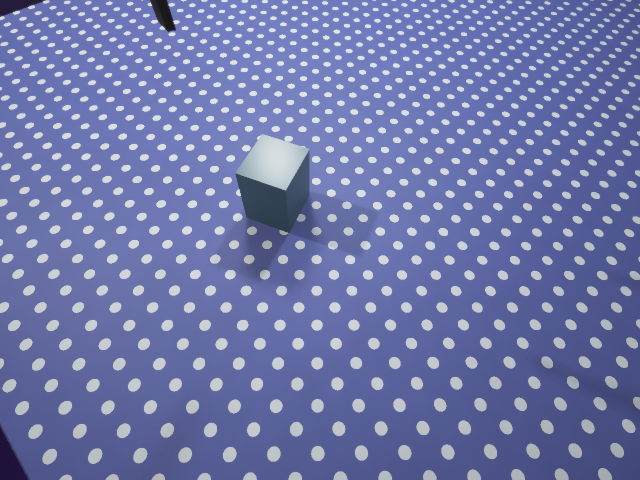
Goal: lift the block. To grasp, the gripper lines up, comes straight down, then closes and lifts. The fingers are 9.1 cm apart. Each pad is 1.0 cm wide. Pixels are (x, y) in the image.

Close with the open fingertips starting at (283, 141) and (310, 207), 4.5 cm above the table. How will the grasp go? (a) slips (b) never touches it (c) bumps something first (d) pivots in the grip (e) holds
a
